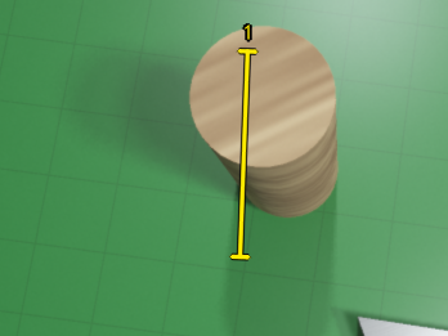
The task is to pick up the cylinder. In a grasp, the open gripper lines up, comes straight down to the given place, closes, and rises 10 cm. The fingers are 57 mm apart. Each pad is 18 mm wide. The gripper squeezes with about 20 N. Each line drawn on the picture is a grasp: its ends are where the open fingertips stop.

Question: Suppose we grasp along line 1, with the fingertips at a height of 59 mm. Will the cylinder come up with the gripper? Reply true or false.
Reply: true
